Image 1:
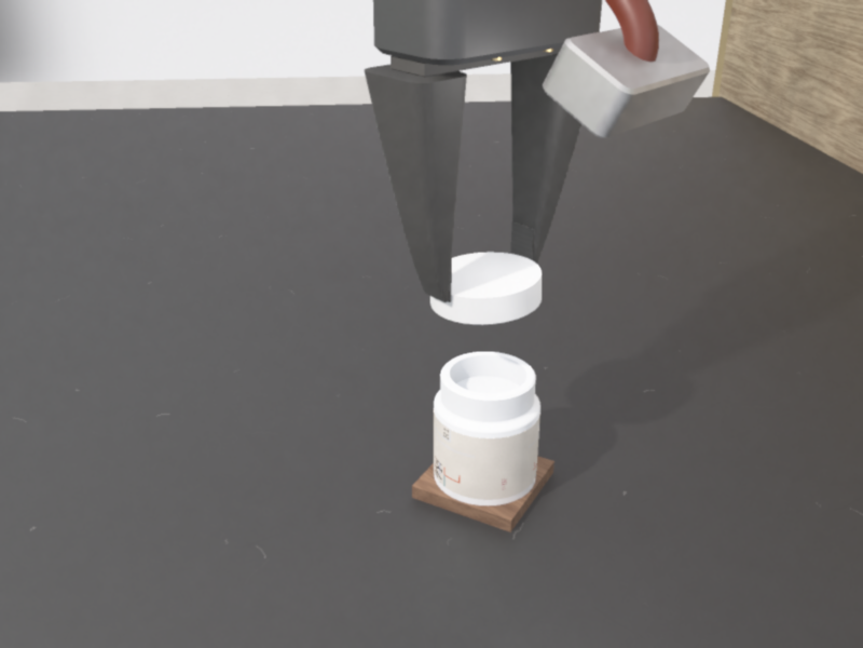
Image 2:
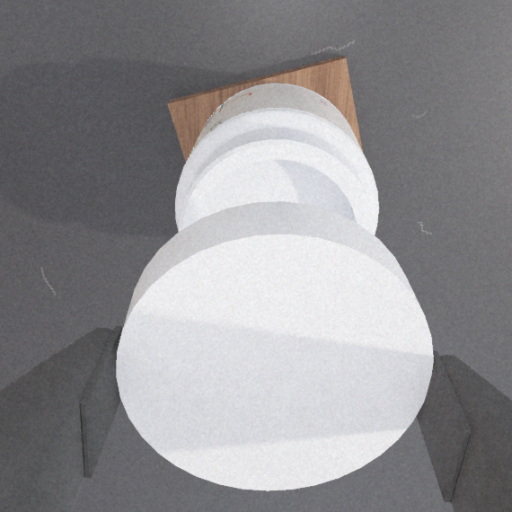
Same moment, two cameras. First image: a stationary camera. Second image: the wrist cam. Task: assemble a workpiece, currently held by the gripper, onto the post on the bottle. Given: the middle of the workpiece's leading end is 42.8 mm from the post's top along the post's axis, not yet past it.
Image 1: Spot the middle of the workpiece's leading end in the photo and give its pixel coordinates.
(485, 299)
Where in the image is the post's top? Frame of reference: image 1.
(488, 373)
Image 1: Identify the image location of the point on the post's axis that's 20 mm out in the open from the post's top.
(489, 340)
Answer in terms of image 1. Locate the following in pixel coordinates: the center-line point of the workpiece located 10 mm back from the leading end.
(485, 282)
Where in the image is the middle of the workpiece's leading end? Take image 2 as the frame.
(272, 334)
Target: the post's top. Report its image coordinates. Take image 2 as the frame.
(276, 239)
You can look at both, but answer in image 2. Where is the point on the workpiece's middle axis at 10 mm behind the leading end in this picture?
(275, 363)
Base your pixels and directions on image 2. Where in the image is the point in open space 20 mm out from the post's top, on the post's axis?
(276, 271)
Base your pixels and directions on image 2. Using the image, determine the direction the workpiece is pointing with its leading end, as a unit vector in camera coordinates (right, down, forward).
[-0.05, -0.51, 0.86]
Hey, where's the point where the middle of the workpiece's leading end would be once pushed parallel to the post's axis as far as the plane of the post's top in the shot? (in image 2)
(274, 252)
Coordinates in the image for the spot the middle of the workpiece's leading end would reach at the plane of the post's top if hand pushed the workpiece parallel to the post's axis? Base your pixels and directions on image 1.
(483, 370)
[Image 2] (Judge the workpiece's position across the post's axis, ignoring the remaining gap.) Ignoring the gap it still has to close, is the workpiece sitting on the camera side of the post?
No
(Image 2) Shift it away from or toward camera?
Toward
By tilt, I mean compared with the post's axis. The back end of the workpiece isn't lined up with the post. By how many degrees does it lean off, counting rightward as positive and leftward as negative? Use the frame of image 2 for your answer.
+3°
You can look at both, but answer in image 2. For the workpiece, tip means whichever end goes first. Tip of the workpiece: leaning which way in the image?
Left
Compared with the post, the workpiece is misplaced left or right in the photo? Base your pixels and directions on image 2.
Left
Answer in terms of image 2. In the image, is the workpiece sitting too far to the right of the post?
No
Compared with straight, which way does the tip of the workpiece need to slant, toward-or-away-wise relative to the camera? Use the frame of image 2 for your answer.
Away from the camera
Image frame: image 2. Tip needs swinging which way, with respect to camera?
Away from the camera.
